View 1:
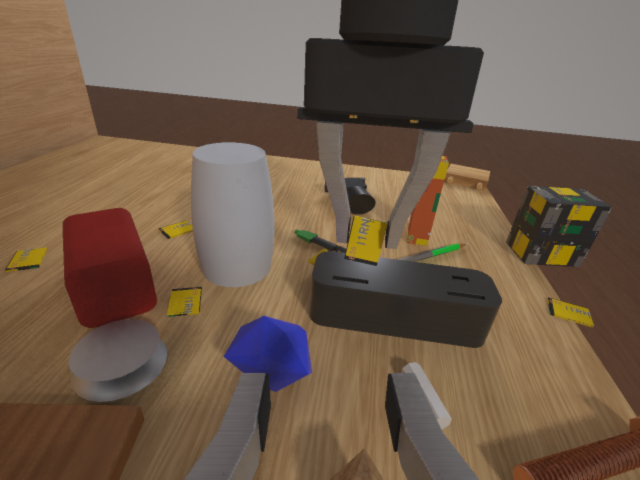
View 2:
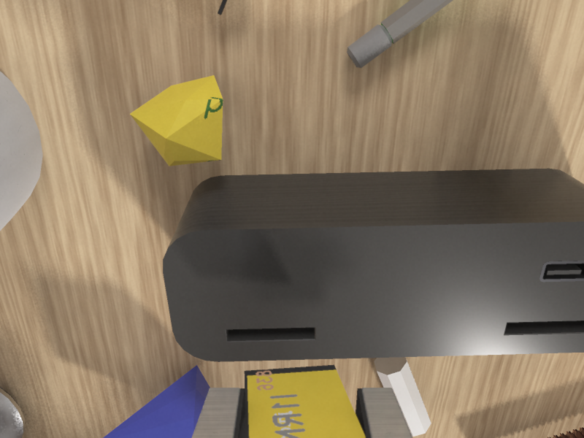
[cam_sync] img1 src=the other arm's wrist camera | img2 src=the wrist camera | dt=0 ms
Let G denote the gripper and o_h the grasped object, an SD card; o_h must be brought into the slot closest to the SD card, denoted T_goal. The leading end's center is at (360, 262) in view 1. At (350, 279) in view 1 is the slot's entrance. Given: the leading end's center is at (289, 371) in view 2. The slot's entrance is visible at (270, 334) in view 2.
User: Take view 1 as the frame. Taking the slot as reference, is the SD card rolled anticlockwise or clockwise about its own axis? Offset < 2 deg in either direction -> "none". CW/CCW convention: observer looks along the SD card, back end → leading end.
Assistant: none
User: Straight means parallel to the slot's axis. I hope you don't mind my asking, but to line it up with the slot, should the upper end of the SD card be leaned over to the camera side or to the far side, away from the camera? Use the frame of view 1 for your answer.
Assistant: Camera side
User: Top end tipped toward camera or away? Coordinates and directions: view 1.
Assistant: away
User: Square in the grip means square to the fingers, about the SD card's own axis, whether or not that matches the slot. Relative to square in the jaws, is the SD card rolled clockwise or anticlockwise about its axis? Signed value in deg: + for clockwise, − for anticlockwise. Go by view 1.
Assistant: -1
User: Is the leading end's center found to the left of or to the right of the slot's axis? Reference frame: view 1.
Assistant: right
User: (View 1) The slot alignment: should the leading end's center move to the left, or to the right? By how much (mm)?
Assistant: 5.3 mm left
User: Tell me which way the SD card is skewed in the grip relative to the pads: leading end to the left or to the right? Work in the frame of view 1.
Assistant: left
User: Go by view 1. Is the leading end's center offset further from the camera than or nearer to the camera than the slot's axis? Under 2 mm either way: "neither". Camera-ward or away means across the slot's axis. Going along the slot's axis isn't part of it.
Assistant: neither
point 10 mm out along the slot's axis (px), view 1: (351, 268)
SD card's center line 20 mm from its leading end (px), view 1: (366, 235)
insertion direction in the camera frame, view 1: [-0.07, 0.86, 0.51]
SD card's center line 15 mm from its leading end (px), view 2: (296, 402)
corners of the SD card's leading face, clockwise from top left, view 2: (244, 370), (334, 364), (334, 371), (244, 377)
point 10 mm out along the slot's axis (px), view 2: (270, 359)
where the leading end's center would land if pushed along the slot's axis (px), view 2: (288, 331)
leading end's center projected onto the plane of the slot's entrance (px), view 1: (357, 279)
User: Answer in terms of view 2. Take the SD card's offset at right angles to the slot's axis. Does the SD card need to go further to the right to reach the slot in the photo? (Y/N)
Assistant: N
